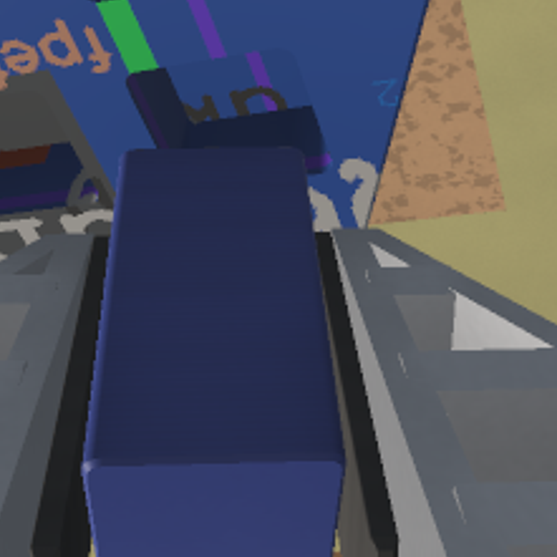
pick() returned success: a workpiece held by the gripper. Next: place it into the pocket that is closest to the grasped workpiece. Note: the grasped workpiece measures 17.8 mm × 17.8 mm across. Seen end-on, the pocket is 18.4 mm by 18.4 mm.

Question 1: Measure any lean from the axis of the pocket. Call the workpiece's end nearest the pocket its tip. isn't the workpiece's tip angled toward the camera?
no
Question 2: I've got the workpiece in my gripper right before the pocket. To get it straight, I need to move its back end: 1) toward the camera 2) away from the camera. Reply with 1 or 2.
2
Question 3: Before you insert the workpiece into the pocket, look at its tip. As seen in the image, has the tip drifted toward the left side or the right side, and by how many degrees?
The left side, 7.1 degrees
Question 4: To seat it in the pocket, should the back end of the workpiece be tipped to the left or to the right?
left
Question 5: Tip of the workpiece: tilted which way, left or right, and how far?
7.1° to the left
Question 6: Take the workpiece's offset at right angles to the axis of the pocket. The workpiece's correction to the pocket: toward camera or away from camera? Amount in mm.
Toward camera, 4.4 mm.
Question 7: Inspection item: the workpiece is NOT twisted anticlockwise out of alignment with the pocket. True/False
True
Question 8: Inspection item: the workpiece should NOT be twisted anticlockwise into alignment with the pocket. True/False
False
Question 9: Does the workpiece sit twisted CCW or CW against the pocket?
It sits twisted 17.7° CW.
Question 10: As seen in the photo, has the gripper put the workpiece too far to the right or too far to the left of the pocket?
It has put it too far to the left.
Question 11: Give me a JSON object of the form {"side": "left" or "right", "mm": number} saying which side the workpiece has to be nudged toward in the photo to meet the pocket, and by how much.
{"side": "right", "mm": 0.7}
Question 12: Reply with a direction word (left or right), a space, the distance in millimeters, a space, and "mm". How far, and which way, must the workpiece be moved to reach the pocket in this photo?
right 0.7 mm
